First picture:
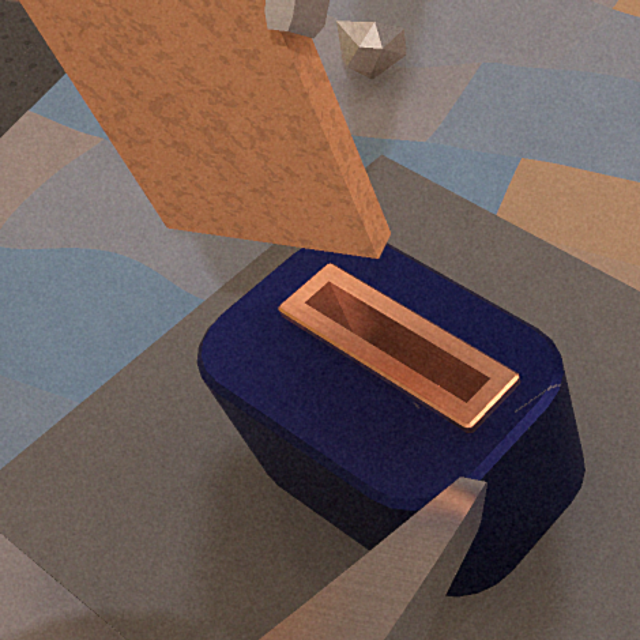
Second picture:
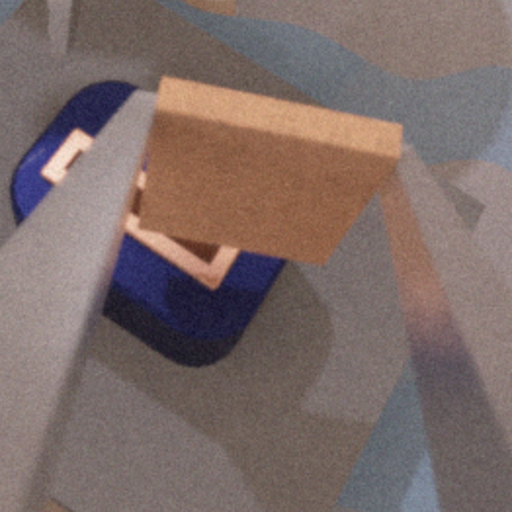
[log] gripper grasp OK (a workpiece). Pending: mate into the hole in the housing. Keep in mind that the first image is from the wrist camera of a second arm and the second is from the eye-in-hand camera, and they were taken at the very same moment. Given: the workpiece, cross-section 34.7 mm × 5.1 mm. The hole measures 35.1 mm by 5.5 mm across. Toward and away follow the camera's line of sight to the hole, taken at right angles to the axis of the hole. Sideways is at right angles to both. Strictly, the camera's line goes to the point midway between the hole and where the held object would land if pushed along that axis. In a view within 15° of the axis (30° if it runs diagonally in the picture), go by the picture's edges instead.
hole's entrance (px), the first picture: (394, 339)
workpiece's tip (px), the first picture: (278, 231)
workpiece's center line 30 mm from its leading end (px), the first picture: (195, 73)
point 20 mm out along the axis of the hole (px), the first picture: (358, 252)
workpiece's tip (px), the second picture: (232, 234)
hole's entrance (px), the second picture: (143, 205)
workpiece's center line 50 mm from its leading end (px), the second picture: (277, 125)
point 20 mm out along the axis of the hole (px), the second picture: (147, 170)
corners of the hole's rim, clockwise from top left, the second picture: (79, 147), (224, 242), (209, 266), (62, 168)
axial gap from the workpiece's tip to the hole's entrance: 13.8 mm
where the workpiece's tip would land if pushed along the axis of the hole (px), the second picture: (224, 255)
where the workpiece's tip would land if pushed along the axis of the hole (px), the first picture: (308, 290)

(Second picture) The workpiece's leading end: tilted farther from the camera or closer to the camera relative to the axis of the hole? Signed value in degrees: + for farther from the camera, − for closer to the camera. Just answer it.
-1

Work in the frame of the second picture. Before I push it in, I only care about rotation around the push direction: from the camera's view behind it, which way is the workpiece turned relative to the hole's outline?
Counterclockwise

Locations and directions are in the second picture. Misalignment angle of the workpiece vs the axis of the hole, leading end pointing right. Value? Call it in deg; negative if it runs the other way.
0

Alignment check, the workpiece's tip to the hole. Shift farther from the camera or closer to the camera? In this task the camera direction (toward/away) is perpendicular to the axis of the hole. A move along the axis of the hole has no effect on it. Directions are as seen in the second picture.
farther

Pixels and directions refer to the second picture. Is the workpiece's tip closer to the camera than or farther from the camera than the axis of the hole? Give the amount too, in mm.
closer, 5.9 mm
